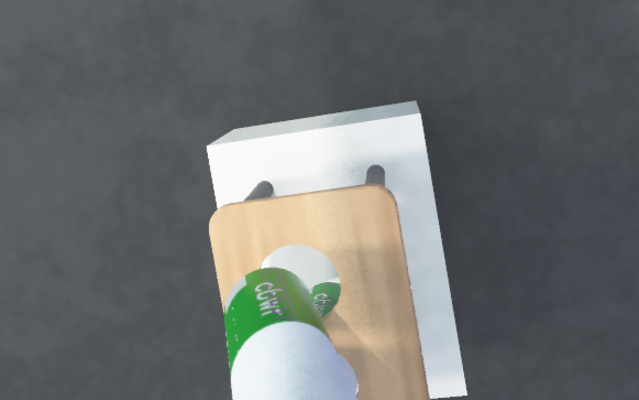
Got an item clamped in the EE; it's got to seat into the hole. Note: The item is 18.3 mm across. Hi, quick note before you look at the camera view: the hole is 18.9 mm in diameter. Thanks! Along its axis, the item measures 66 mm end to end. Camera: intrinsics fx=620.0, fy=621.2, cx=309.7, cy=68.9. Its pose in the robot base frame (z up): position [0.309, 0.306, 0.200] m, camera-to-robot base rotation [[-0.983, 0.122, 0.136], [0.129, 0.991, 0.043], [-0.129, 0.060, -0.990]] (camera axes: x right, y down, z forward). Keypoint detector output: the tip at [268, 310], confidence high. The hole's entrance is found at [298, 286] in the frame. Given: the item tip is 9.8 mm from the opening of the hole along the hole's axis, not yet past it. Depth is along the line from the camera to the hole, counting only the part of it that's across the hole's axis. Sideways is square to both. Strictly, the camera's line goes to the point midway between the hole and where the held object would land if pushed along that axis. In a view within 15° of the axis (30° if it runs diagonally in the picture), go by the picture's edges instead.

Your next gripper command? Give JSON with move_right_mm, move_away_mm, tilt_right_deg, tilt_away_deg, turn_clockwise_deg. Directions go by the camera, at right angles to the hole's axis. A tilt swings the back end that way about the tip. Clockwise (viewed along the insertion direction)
{"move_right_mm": 4.0, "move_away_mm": -2.8, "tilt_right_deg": -17, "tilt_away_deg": 7, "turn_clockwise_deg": 0}
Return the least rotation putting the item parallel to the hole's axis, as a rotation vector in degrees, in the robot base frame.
[2, 18, 0]
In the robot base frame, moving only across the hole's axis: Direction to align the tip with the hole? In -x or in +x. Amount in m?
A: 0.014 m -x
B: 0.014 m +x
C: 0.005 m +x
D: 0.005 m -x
D
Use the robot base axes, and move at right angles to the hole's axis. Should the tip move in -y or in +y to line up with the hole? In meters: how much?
-y, 0.001 m
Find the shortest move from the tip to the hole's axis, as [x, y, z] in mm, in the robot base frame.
[-4.8, -0.5, 0.0]
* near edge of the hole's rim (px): [313, 248]
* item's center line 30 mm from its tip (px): [290, 391]
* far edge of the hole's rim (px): [282, 324]
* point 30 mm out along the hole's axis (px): [272, 357]
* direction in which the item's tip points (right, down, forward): [-0.18, -0.05, 0.98]
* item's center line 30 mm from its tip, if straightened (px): [231, 394]
